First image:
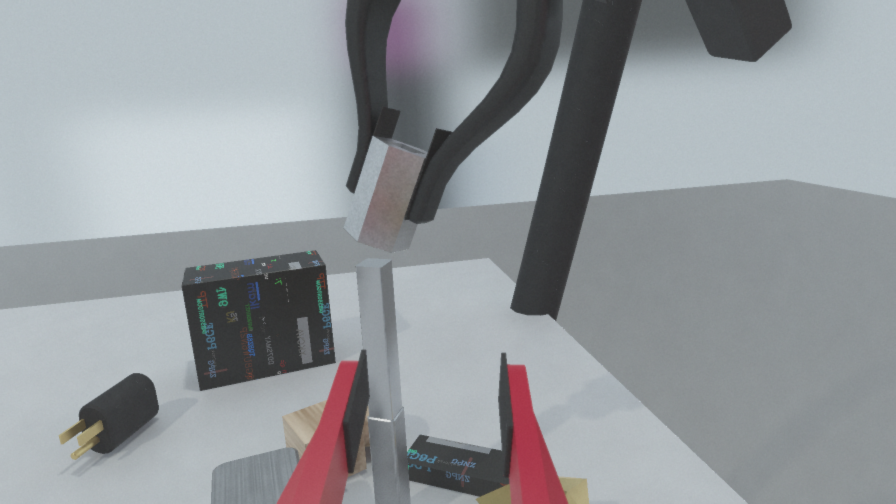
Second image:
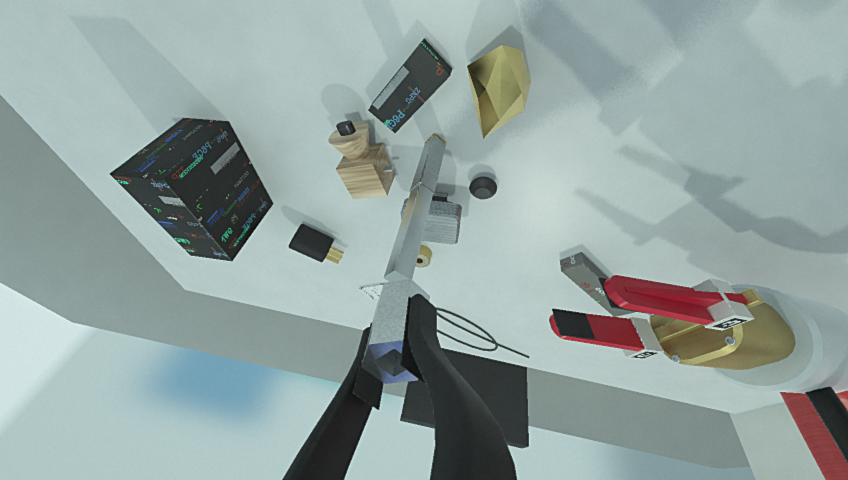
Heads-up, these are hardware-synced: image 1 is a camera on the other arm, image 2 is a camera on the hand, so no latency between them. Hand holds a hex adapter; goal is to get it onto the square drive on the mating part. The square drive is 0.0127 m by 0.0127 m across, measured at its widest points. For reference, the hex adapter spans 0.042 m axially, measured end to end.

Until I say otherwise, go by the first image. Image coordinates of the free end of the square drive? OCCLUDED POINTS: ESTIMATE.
(373, 262)

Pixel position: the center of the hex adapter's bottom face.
(376, 239)

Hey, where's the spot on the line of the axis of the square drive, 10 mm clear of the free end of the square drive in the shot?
(372, 241)

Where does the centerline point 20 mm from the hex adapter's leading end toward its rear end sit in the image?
(390, 196)

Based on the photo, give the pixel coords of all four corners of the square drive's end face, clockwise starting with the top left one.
(354, 266), (367, 258), (392, 259), (380, 267)

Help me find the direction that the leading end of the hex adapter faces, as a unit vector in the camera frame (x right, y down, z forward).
[-0.34, 0.91, 0.25]

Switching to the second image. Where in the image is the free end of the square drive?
(397, 279)

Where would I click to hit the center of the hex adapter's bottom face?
(403, 299)

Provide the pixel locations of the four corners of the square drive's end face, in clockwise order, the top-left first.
(382, 277), (394, 270), (412, 280), (400, 287)

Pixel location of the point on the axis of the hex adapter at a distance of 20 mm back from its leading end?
(399, 325)

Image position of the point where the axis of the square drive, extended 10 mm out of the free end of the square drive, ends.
(393, 294)

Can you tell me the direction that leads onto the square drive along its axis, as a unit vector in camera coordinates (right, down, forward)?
[0.17, -0.75, 0.64]

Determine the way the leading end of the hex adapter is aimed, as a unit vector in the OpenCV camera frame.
[0.02, -0.49, 0.87]

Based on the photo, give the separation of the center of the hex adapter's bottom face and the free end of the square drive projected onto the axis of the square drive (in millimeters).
12.4

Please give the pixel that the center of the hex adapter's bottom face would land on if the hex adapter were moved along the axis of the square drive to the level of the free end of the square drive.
(408, 280)

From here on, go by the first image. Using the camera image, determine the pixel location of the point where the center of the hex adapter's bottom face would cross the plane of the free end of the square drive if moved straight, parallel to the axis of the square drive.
(378, 266)

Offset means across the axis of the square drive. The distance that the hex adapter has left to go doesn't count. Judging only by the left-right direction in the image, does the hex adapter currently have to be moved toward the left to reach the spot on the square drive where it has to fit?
Yes

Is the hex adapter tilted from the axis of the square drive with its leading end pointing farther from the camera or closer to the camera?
farther

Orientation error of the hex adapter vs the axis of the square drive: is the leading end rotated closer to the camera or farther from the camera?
farther

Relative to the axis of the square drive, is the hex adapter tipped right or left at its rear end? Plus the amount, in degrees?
22 deg right

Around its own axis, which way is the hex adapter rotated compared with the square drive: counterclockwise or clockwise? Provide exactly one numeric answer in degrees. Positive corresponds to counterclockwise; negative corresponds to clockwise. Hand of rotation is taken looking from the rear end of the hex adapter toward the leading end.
-8

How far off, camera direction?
6.0 mm too close to the camera.

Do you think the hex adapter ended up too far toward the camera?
Yes
